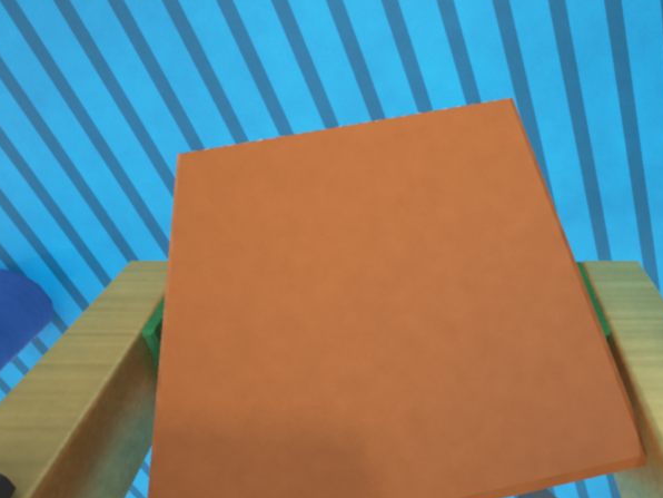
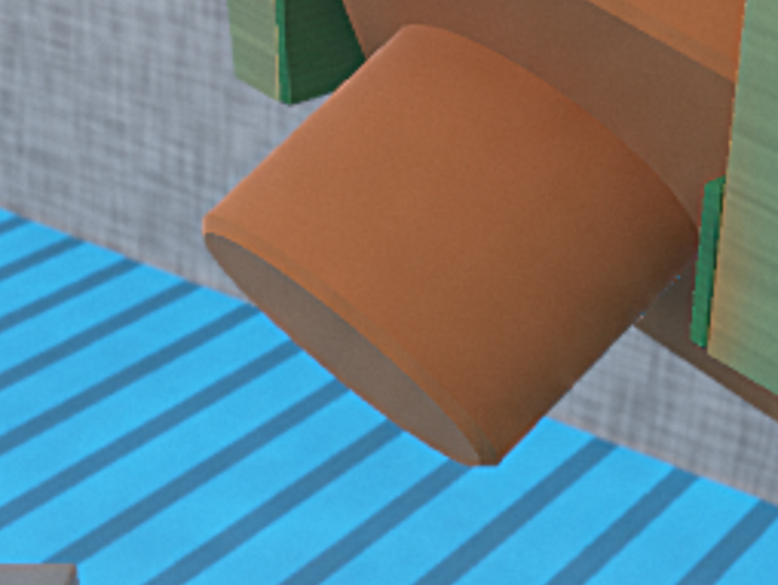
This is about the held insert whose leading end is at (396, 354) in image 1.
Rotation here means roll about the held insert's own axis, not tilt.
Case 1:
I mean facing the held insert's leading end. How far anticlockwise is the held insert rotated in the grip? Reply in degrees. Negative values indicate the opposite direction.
-11

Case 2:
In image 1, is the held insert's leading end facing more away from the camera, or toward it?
Away

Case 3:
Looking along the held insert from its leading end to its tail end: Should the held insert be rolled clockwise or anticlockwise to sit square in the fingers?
Anticlockwise
